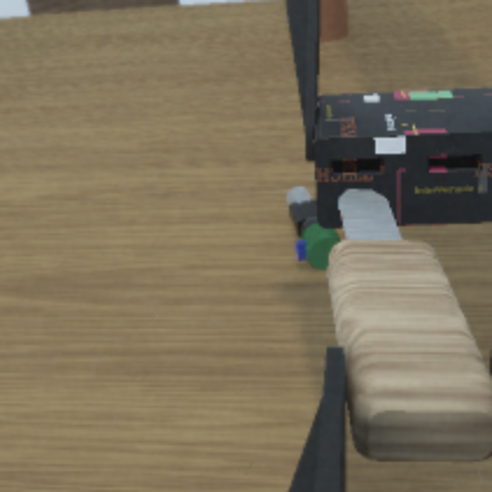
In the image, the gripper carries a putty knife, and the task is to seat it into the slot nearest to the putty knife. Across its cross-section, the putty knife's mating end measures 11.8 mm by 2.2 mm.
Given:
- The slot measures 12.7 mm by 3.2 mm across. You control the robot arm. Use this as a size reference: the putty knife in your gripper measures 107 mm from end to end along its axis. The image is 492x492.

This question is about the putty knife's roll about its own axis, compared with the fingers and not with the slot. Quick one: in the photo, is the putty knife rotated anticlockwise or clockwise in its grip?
It's rotated clockwise in its grip.
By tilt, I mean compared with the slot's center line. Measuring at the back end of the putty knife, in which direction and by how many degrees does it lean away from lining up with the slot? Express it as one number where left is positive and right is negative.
-4°
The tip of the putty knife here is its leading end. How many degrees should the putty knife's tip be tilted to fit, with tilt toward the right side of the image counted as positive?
4°
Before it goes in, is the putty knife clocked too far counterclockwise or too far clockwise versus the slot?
clockwise
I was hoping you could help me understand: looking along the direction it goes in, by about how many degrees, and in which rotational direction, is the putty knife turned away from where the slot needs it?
5° clockwise
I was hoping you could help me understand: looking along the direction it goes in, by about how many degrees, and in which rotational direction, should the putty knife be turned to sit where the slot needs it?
5° counterclockwise
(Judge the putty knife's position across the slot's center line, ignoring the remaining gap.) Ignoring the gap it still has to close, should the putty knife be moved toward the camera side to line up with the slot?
Yes
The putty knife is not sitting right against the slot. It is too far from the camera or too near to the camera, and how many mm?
Too far from the camera, by 3.7 mm.
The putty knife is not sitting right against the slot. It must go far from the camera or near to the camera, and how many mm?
Near to the camera, by 3.7 mm.
